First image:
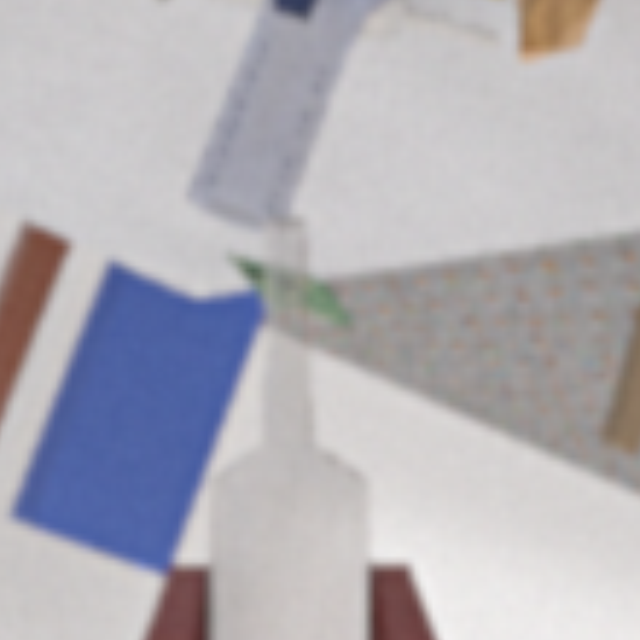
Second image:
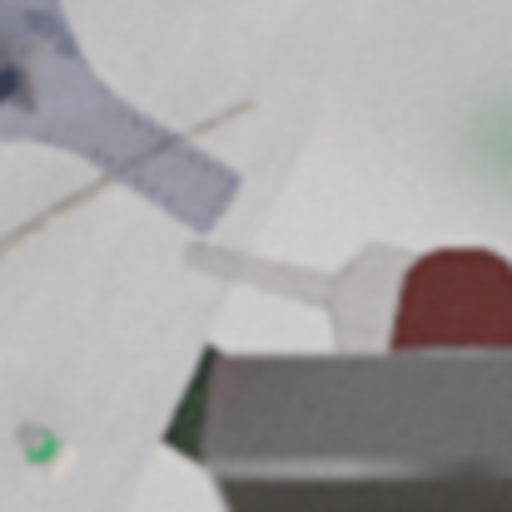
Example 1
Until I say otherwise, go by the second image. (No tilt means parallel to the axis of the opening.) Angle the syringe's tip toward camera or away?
toward

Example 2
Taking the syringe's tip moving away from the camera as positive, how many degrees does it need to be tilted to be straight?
-14°

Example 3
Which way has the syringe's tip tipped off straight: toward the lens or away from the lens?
Away from the lens, by 14°.

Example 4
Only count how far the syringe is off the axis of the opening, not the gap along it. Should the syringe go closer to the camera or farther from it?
Farther

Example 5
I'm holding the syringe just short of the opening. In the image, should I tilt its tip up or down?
Up

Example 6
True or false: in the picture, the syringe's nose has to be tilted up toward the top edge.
True

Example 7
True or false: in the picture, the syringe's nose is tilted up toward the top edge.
False

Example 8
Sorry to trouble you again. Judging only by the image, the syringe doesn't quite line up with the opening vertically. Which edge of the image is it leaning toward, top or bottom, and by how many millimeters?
Bottom, 7.1 mm

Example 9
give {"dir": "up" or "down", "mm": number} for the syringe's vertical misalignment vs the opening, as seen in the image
{"dir": "down", "mm": 7.1}
